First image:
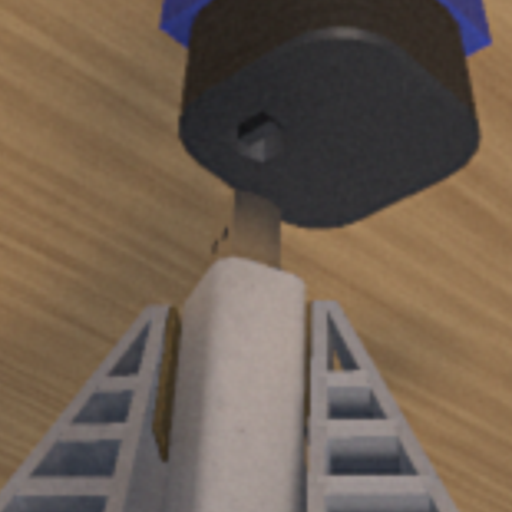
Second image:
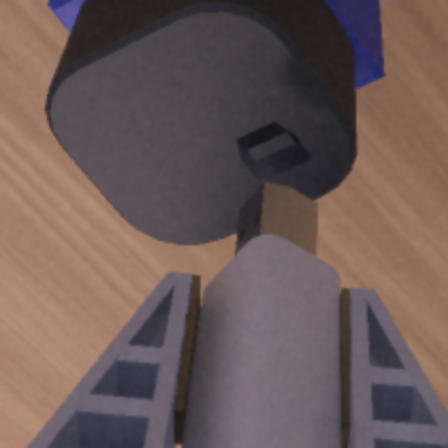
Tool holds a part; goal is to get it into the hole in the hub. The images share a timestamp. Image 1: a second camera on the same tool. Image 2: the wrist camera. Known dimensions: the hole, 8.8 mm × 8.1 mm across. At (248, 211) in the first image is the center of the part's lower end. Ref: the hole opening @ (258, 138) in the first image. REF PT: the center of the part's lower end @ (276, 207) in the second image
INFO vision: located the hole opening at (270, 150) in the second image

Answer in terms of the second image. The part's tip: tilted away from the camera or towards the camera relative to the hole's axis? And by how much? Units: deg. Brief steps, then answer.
If it were straight, the part would be seen about 45° from end-on
It's seen about 45° from end-on
Its rear end leans 45 - 45 = 0°
=> 0°
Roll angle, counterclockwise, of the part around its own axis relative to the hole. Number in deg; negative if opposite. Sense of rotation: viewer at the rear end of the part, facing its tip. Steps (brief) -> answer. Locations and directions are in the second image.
Across its tip, its midline runs from (252, 193) to (299, 220)
Matched to the hole, that would run from (260, 187) to (291, 226)
So it's rolled about 24° counterclockwise
=> 24
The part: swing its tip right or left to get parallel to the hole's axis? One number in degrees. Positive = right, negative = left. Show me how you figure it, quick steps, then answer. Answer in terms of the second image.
Tip at (276, 207)
30 mm back along its center line: (261, 429)
If it were straight, that would be at (260, 428)
The difference has a component of 0.8 px right
At about 9.95 px/mm, that's 0.8 / 9.95 = 0.1 mm
Its rear end leans asin(0.1 / 30) = 0° that way
=> 0
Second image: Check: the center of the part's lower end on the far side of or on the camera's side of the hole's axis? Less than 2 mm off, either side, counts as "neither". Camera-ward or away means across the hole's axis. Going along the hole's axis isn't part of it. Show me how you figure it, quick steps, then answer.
The second image: tip at (276, 207), hole at (270, 150)
The first image: tip at (248, 211), hole at (258, 138)
Let g be the gap along the axis, d the offset away from the second image's camera, and s the offset to the right in the second image
s ≈ 1.2 mm
In the second image it looks 6.8 mm out along the axis: 0.67 g + 0.75 d = 6.8
In the first image it looks 9.5 mm out along the axis: 0.77 g - 0.63 d + 0.1 s = 9.5
Solving: g = 11.3 mm, d = -1.0 mm
=> neither
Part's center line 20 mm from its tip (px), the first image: (240, 355)
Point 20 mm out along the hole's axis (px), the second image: (261, 266)
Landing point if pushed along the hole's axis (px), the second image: (280, 145)
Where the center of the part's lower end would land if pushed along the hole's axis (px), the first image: (251, 143)
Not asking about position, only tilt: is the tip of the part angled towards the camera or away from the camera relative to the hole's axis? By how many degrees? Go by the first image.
0°
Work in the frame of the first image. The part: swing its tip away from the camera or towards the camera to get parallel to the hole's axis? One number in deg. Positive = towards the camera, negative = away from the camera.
0
